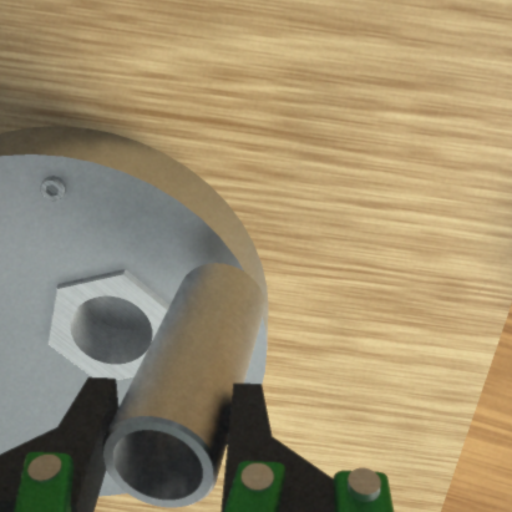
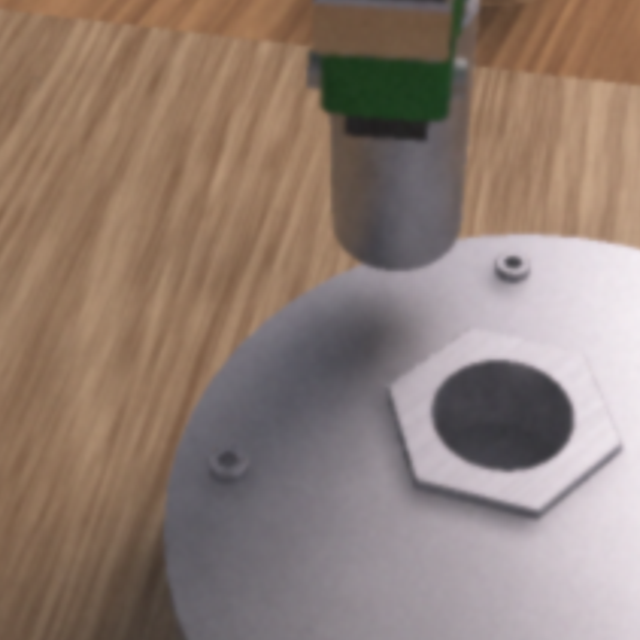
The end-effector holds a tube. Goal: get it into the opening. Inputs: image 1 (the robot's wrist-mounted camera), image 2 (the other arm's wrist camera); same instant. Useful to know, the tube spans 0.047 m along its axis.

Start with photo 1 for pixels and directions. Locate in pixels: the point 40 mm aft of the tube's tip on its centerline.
(169, 435)
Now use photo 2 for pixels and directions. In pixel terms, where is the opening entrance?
(503, 413)
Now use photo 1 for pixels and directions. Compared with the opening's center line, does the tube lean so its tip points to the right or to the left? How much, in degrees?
Right, 7.4°
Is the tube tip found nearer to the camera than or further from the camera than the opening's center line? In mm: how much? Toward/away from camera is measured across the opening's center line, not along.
Nearer, 23.1 mm
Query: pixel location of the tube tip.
(221, 301)
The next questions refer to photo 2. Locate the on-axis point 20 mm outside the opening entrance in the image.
(512, 316)
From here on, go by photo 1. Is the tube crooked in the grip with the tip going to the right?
Yes
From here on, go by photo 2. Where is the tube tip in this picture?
(396, 219)
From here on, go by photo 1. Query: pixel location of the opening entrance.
(111, 331)
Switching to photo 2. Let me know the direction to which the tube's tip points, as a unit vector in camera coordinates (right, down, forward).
[-0.01, 0.64, 0.77]
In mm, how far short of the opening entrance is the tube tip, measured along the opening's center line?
10.0 mm
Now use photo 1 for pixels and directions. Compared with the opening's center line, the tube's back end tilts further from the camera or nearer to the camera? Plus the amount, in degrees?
Further, 2.5°
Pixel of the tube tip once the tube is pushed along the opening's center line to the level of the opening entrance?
(225, 276)
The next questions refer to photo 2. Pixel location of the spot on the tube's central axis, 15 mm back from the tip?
(398, 153)
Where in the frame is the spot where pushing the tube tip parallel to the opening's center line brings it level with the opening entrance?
(395, 266)
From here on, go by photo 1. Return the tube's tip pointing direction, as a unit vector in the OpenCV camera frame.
[0.17, -0.40, 0.90]
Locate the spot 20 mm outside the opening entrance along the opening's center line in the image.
(90, 386)
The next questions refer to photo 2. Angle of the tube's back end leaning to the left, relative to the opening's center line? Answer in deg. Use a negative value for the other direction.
-0.6
